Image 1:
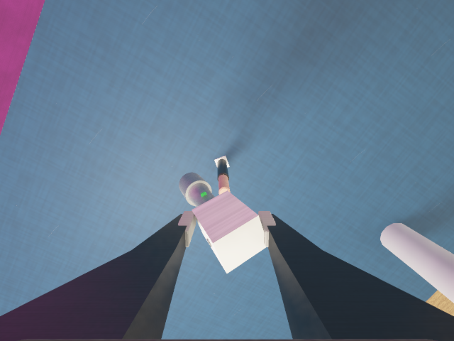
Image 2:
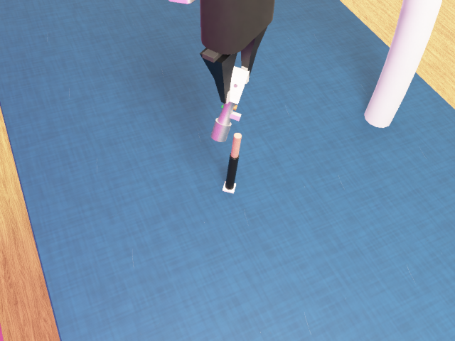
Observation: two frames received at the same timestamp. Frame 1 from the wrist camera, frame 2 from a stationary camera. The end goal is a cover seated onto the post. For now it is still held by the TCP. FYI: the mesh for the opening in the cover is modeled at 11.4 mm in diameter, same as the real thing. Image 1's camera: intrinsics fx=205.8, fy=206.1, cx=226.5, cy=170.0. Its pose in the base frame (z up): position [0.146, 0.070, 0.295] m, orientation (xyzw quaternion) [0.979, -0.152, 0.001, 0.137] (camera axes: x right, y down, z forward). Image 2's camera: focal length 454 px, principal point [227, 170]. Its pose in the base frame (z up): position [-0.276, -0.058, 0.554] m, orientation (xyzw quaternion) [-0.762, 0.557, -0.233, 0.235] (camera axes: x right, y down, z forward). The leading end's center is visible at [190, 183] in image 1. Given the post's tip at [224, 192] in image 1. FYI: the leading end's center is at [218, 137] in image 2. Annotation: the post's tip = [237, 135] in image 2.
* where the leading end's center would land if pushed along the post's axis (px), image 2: [217, 143]
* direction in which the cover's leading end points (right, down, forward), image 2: [-0.29, 0.81, 0.52]
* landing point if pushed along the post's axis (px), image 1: [192, 179]
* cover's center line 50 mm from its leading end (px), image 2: [229, 103]
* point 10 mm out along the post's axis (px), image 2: [238, 129]
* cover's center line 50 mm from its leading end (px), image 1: [211, 207]

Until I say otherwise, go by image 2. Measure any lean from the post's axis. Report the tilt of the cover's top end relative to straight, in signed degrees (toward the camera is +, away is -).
-19.7°

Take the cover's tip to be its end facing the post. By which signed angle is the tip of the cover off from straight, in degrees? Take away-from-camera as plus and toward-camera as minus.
-19.7°

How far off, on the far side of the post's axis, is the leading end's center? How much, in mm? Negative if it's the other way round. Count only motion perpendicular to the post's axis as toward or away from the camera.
-20

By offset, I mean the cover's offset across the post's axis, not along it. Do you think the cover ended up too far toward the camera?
Yes

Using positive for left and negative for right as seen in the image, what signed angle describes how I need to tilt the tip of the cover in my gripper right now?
-10.1°

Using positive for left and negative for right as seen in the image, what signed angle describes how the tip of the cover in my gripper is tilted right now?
10.1°

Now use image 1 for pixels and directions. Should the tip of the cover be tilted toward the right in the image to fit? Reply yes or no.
yes
